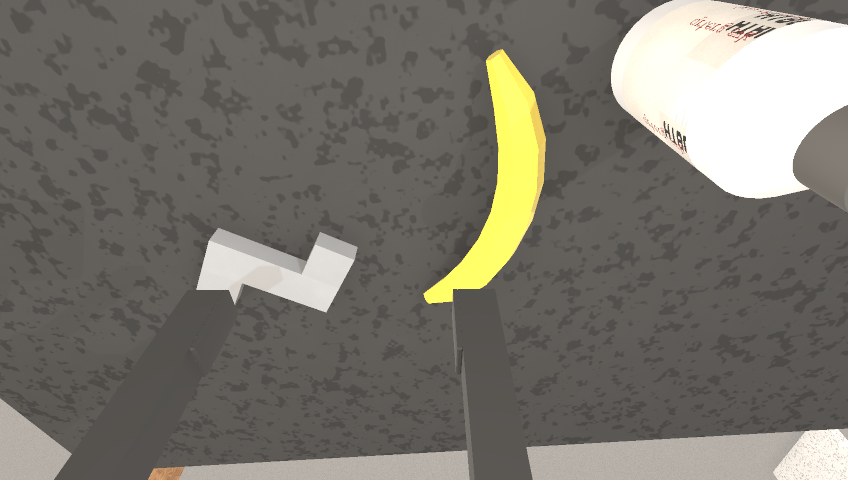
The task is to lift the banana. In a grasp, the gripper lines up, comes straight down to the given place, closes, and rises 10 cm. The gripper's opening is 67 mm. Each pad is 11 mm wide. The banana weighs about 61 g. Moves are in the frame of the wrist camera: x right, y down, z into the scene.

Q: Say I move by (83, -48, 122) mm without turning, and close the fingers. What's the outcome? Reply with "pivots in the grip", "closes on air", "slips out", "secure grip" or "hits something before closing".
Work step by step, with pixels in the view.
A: Open fingertips: (464, 192) and (575, 191)
Their height above the table: 5 mm
Way in: clear.
The fingers overlap it by 18 mm from their tips.
Width at the pads: 27 mm
Once gripped, the pads press on it about 5° from head-on.
Weight: about 61 g
Center of mass: (497, 213), 15 mm horizontally from the middle of where it's gripped
The pads can hold that.
Answer: secure grip

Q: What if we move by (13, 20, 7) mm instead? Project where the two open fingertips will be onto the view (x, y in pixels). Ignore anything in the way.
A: (284, 361) and (490, 361)

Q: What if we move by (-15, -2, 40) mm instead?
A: (243, 282) and (407, 281)
